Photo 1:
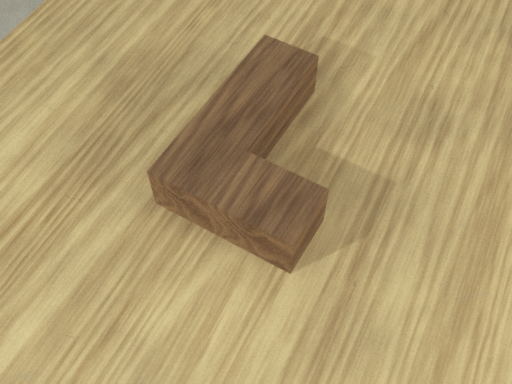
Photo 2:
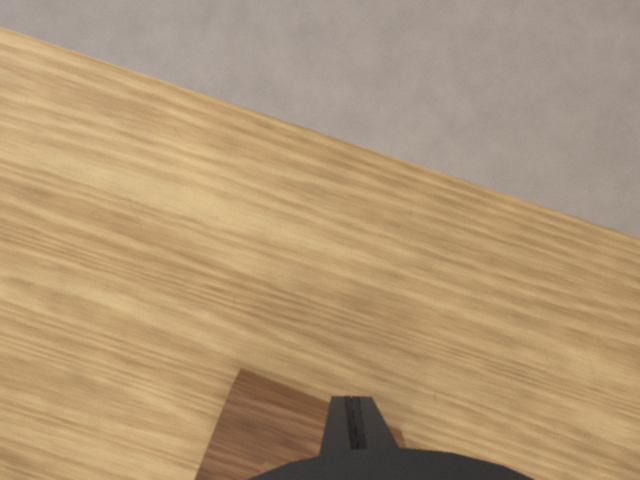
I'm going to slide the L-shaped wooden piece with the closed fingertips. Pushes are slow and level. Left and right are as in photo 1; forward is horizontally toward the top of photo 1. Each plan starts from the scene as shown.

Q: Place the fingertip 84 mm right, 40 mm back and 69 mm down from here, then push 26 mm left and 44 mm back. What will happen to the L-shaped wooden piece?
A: It slides, and turns clockwise by about 35° (seen from above).

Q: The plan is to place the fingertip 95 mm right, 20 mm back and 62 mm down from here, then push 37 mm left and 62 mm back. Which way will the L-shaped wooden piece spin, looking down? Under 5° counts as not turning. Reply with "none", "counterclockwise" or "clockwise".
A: clockwise

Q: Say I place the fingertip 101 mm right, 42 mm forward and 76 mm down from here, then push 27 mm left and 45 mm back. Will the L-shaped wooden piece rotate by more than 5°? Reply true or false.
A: false

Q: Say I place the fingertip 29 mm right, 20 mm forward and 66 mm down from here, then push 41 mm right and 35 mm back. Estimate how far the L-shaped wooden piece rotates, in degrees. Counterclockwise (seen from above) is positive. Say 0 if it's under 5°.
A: -26

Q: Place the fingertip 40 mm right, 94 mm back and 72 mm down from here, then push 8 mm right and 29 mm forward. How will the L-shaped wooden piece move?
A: It slides along with almost no turn.

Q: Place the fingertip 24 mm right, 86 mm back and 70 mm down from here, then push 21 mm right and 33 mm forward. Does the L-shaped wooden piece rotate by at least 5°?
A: No.
